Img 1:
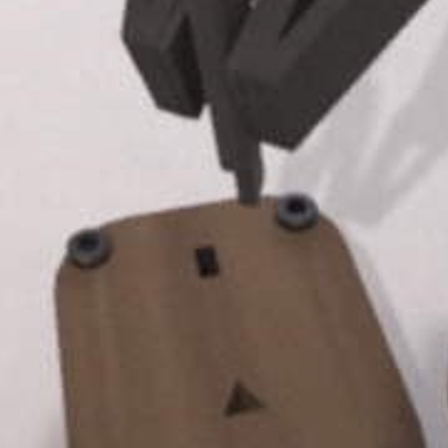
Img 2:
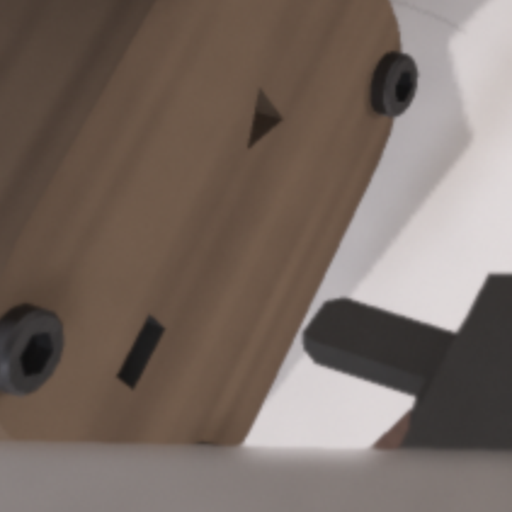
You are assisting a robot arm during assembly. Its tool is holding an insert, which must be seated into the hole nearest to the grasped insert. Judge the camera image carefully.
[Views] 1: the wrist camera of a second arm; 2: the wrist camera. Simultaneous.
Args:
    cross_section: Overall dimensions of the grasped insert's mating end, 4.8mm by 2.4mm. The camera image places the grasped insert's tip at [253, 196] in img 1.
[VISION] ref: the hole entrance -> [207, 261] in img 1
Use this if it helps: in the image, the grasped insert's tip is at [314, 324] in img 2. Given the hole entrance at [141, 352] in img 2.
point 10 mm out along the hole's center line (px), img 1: [203, 210]
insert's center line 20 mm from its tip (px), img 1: [232, 75]
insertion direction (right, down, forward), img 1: [0.06, 0.79, 0.61]
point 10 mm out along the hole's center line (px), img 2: [246, 387]
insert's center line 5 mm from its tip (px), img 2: [375, 345]
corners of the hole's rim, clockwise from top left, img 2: [149, 313], [165, 328], [133, 390], [115, 376]
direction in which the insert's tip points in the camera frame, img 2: [-0.93, -0.25, 0.28]
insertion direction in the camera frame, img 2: [-0.90, -0.21, 0.38]
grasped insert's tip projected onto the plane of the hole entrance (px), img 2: [137, 269]
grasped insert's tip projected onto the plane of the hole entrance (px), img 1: [255, 281]
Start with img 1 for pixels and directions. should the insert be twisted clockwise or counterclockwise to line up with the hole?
counterclockwise
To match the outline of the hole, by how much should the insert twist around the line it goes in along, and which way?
Anticlockwise, 25°.
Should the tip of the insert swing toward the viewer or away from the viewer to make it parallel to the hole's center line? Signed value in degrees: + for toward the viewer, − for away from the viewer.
2
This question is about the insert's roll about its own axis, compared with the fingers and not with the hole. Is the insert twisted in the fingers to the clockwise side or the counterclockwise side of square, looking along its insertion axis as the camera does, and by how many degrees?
the counterclockwise side, 12 degrees
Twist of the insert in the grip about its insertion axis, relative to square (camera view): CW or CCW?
CCW
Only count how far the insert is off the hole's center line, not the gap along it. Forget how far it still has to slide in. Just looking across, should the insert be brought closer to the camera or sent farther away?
farther away
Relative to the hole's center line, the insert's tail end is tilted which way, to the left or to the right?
left
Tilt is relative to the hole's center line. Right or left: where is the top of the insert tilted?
left
